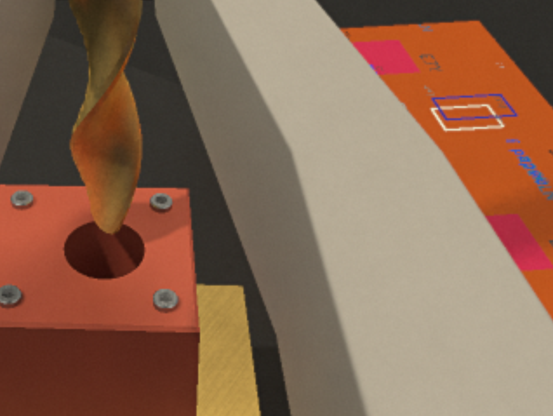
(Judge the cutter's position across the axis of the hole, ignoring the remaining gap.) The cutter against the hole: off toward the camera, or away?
away
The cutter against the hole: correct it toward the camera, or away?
toward the camera
